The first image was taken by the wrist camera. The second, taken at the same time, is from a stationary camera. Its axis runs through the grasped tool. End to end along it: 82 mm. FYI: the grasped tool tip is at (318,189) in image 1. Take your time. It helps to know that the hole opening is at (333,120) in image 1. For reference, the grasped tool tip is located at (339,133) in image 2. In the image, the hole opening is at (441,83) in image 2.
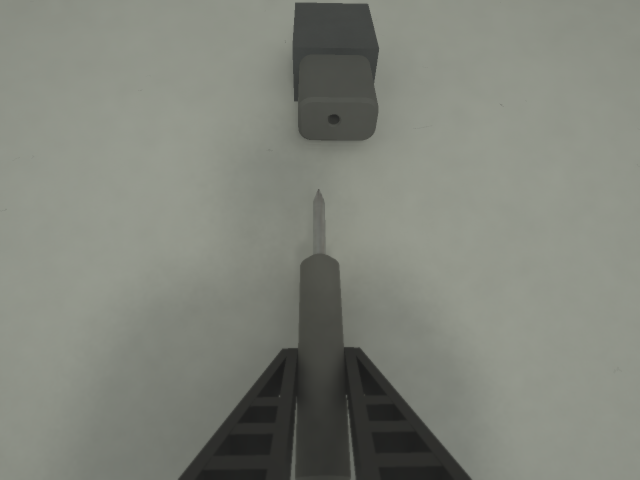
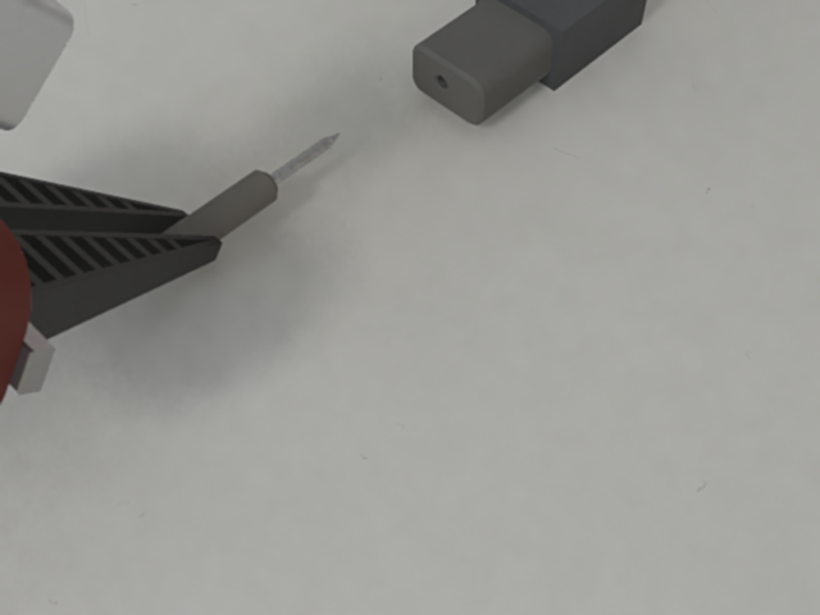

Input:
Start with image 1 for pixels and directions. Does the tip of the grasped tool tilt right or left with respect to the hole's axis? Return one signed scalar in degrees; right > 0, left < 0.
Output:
0
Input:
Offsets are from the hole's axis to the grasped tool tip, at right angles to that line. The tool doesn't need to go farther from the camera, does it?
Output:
Yes, it does.
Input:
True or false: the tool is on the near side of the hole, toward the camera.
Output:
True
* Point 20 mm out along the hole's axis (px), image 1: (335,153)
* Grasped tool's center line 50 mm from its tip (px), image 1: (320,333)
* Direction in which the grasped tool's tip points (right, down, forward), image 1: [-0.01, -0.79, 0.62]
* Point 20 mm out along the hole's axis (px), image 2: (397,114)
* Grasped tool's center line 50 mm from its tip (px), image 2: (214,220)
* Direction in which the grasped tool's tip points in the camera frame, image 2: [0.70, -0.57, 0.43]
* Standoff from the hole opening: 39.1 mm
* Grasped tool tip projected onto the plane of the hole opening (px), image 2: (426,72)
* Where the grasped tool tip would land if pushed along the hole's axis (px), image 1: (317,119)
